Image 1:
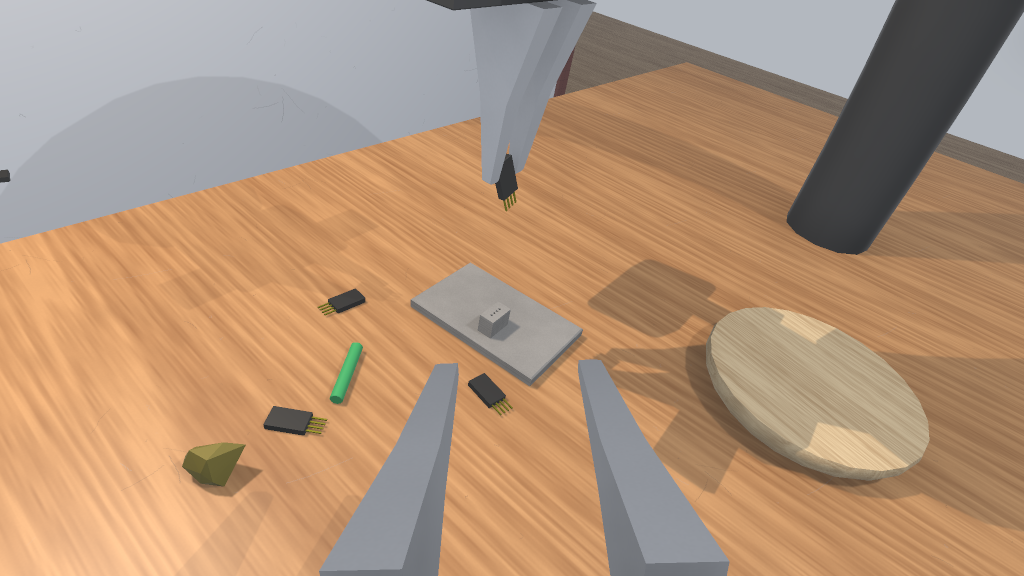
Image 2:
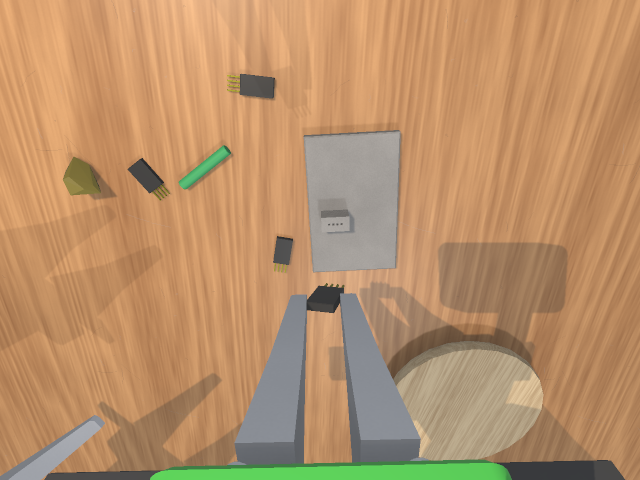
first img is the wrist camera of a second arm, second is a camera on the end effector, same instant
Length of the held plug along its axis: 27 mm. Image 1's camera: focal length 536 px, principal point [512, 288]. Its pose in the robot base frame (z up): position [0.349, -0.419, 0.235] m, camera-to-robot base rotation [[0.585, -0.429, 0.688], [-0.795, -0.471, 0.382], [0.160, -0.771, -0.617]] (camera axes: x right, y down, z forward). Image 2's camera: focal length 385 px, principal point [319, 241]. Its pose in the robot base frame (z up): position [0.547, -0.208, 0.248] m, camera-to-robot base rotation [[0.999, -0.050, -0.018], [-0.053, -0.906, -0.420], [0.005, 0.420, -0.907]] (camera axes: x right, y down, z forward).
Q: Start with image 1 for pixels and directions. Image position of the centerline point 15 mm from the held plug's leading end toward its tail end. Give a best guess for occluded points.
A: [505, 181]

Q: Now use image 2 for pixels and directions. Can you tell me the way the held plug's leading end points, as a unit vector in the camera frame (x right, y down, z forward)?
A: [0.27, -0.22, 0.94]

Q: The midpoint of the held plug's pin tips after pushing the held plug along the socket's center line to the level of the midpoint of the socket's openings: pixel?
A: [330, 223]

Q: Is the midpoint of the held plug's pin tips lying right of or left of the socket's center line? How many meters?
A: 0.0031 m left

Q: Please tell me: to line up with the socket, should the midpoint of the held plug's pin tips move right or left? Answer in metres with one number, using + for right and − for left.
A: 0.0031

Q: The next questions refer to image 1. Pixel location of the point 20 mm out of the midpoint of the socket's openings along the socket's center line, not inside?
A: [500, 285]

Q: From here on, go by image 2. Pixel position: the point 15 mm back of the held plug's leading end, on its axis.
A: [327, 296]

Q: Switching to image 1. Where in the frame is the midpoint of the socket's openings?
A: [495, 311]

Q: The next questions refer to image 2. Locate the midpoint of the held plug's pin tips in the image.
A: [335, 284]

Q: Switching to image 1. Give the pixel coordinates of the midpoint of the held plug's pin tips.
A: [511, 206]

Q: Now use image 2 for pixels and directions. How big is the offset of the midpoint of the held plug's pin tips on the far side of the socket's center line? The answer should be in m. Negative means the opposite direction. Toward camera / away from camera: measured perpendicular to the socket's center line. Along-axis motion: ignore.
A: -0.0010

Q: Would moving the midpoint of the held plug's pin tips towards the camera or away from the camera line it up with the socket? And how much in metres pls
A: 0.0010 m away

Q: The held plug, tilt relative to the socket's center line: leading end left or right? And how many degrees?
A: 14° right

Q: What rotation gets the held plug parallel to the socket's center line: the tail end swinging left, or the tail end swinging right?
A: right

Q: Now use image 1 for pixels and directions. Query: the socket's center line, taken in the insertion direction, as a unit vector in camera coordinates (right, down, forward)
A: [-0.16, 0.77, 0.62]

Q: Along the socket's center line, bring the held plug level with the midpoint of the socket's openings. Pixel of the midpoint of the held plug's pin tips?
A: [491, 313]

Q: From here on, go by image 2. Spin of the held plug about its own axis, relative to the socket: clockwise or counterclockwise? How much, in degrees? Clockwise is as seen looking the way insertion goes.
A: 1° clockwise

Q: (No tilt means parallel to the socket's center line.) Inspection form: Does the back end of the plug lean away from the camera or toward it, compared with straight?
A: The back end leans 13° toward the camera.

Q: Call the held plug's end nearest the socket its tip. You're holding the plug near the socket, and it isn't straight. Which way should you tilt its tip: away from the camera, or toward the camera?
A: toward

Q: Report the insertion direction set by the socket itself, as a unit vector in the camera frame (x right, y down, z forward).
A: [0.00, -0.42, 0.91]

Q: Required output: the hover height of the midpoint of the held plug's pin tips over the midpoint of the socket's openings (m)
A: 0.0720

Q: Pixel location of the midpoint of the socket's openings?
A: [335, 224]

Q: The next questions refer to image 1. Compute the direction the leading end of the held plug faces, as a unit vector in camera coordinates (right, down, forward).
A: [0.17, 0.71, 0.68]
